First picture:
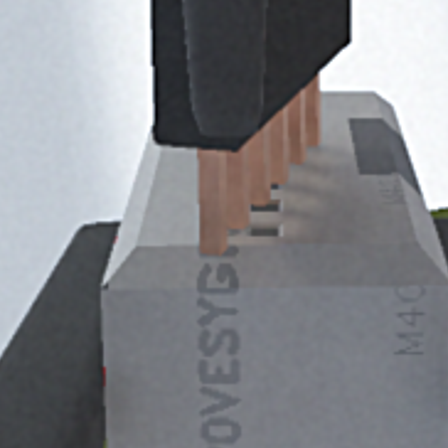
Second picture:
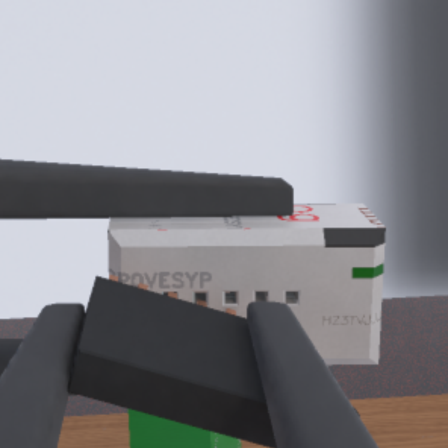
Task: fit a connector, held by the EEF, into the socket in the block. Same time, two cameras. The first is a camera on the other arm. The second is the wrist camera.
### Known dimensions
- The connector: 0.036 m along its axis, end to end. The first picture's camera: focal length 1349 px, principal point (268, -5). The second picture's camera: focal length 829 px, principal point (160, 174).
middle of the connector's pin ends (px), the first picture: (268, 190)
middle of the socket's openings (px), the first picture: (265, 173)
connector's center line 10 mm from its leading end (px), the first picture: (266, 67)
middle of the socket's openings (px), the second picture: (215, 298)
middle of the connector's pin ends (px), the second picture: (186, 300)
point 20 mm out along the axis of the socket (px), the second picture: (224, 349)
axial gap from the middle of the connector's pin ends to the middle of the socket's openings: 0.2 mm
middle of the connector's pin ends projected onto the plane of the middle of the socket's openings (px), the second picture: (186, 300)
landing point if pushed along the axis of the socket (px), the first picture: (268, 193)
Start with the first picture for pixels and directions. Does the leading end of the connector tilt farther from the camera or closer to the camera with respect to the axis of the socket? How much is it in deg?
farther, 0.3°
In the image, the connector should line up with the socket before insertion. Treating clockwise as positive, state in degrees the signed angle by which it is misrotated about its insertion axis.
+17.1°
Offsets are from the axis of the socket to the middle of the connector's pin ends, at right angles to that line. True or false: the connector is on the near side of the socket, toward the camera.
True
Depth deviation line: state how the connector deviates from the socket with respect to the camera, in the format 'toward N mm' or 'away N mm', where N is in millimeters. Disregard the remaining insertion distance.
toward 4.9 mm
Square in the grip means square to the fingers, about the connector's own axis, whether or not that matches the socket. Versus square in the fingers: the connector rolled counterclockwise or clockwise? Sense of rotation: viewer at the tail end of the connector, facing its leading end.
clockwise
